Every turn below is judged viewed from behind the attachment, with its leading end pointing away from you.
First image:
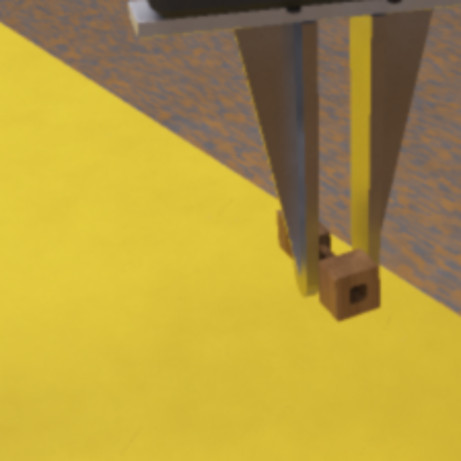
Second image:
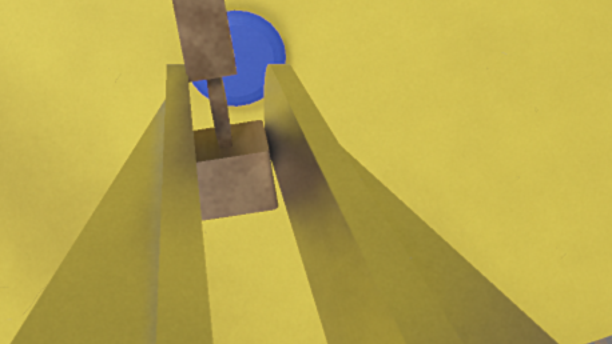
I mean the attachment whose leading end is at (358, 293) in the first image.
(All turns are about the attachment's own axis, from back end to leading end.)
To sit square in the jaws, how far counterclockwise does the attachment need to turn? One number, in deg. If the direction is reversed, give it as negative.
2.7
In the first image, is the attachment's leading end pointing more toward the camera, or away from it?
toward
